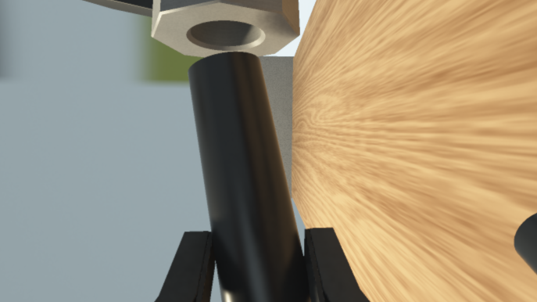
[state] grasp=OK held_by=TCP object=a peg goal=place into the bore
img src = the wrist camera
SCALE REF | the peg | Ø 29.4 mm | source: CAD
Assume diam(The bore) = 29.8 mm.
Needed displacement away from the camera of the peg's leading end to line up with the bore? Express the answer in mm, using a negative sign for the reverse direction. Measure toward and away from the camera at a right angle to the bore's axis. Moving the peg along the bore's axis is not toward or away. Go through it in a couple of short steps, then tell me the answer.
Tip at (224, 68), bore at (226, 37)
Gap along the axis ≈ 15.0 mm
Pushed straight in, it lands at (225, 33)
Its miss has a component of 3.3 px towards the camera
Scale that way ≈ 0.93 px/mm
Offset = 3.3 / 0.93 = 3.5 mm
=> 3.5
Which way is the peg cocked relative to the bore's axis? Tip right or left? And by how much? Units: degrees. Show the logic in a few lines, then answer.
Tip at (224, 68)
50 mm back along its center line: (248, 195)
If it were straight, that would be at (224, 198)
The difference has a component of 23.8 px right
At about 2.77 px/mm, that's 23.8 / 2.77 = 8.6 mm
Its rear end leans asin(8.6 / 50) = 10° that way, so its tip points left
=> left, 10°
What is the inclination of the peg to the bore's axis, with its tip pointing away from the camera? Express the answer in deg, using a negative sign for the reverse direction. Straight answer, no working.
7
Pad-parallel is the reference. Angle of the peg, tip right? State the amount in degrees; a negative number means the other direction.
-10
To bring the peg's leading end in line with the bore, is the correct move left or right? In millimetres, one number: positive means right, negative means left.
0.5
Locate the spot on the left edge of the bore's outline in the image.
(190, 36)
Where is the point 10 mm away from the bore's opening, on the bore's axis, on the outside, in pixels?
(226, 59)
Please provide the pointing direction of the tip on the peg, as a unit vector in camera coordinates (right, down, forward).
[-0.21, -0.92, 0.33]
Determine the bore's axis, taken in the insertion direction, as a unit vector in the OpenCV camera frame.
[-0.02, -0.97, 0.24]
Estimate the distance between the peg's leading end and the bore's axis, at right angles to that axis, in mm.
3.6 mm
